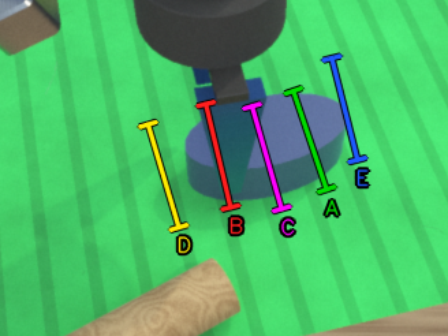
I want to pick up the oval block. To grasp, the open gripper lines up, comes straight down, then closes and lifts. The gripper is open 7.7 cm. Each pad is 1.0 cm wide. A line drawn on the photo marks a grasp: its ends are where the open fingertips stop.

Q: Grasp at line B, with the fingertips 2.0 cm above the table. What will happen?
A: It's held firmly, and lifts cleanly.
